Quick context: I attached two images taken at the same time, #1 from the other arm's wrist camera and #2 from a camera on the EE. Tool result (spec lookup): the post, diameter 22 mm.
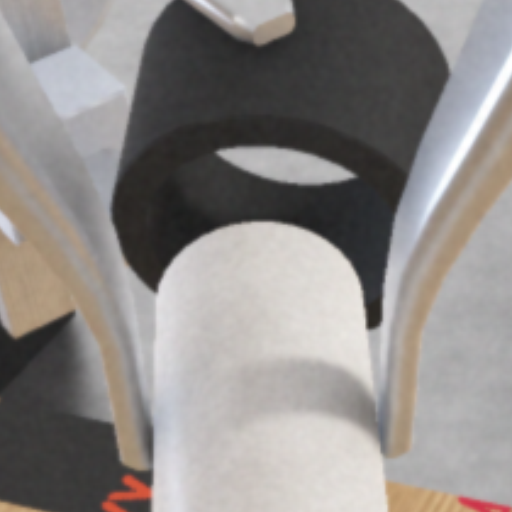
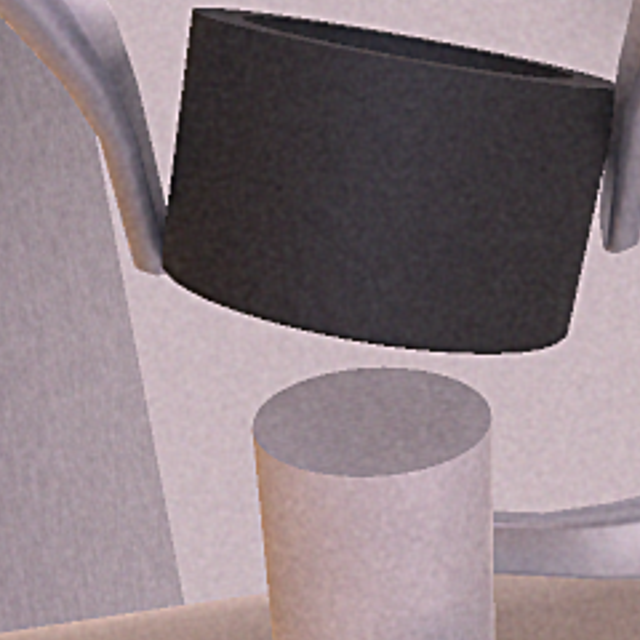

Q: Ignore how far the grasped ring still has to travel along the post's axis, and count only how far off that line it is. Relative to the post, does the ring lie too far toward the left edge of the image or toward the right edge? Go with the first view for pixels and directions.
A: It lies too far toward the right edge.
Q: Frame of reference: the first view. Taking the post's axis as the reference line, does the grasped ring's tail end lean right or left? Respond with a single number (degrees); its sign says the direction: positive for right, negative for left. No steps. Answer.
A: 10
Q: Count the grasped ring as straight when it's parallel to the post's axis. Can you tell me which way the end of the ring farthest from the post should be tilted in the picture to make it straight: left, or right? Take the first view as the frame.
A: Left
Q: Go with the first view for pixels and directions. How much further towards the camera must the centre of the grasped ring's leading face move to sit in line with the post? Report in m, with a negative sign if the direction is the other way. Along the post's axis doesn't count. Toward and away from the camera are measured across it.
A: -0.0001
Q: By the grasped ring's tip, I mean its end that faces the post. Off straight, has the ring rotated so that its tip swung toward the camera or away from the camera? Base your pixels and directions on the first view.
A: Away from the camera
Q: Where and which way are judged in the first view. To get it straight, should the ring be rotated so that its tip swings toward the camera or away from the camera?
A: Toward the camera
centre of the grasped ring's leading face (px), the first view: (274, 242)
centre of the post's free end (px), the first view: (259, 310)
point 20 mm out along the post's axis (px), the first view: (254, 198)
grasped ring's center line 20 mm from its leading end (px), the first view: (294, 106)
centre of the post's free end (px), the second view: (371, 418)
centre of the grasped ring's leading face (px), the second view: (365, 294)
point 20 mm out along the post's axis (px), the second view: (360, 210)
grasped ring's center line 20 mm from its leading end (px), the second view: (404, 66)
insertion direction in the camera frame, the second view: [0.05, 0.86, 0.50]
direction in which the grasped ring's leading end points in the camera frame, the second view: [-0.17, 0.93, 0.33]
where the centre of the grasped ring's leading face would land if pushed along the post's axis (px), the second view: (371, 408)
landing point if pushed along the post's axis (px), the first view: (278, 308)
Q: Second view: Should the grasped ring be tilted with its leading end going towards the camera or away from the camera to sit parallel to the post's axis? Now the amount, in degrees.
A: away, 10°
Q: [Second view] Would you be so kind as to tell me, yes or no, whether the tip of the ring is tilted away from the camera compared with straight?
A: No
